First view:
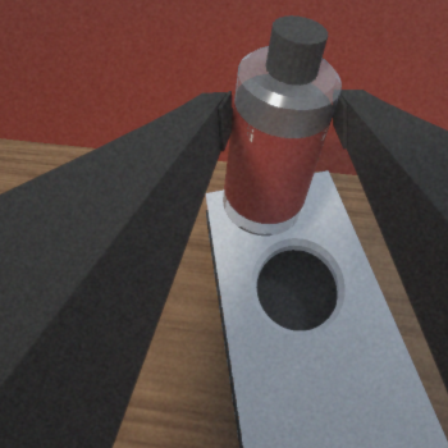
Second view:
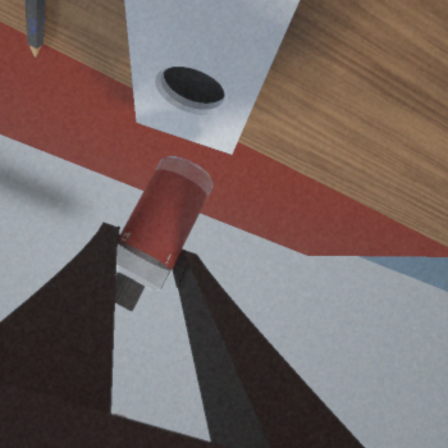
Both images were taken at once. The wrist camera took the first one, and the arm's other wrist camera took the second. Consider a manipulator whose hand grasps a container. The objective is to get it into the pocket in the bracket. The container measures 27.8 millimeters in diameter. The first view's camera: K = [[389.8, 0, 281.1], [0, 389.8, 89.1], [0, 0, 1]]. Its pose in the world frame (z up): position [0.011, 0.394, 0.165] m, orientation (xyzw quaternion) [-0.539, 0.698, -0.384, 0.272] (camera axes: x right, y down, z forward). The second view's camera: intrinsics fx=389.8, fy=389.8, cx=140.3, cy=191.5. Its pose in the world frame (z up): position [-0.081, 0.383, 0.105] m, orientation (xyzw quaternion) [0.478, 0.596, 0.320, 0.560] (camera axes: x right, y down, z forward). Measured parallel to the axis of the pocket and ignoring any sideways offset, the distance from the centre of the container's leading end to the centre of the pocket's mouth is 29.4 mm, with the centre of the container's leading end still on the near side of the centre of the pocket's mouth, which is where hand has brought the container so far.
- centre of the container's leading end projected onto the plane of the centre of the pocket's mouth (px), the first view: (259, 244)
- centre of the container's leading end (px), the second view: (188, 170)
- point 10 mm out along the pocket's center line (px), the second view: (183, 110)
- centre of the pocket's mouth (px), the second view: (190, 92)
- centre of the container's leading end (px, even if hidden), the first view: (262, 203)
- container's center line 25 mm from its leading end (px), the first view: (273, 154)

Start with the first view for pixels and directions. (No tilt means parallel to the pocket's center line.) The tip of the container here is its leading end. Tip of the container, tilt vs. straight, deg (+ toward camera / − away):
4°

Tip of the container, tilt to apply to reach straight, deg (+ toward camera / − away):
-4°
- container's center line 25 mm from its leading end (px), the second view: (164, 215)
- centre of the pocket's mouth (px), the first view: (298, 282)
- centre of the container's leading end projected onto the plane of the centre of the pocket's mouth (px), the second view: (208, 119)
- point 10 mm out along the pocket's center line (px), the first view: (300, 270)

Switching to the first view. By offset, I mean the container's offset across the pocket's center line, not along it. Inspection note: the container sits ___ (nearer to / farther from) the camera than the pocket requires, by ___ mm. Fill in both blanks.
Farther from, 12.3 mm

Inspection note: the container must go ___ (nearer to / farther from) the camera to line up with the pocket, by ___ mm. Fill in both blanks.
Nearer to, 12.3 mm
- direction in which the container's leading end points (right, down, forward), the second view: [0.47, -0.85, 0.24]

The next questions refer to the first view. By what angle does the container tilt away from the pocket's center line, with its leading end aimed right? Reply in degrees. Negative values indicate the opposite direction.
-5
